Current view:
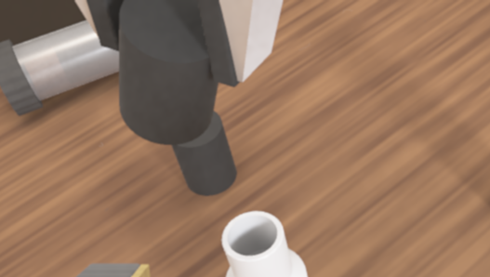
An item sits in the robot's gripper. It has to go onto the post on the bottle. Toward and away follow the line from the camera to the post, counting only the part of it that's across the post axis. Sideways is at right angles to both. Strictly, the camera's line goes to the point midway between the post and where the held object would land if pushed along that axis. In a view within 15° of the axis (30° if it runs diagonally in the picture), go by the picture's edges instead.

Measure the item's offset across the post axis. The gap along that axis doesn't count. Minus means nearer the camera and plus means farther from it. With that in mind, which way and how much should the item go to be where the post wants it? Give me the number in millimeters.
-10.4 mm
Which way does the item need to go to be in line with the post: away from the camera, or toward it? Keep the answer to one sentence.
It needs to go toward the camera.
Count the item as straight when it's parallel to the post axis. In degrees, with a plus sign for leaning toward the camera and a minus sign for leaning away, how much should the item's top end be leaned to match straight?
-14°
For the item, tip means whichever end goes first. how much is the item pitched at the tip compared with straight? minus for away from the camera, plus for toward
-14°
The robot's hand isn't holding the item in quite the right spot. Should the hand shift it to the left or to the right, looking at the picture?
It should shift it to the right.
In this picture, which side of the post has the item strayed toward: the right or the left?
It has strayed toward the left.
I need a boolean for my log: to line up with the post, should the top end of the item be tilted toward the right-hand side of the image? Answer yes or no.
no
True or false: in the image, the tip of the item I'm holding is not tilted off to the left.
False
